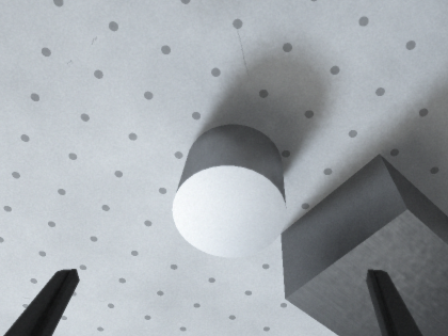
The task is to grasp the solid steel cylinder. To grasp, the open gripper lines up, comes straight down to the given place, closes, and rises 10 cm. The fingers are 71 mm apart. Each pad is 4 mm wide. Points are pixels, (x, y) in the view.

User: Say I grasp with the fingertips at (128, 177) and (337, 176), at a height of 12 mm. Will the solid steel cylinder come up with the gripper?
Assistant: Yes
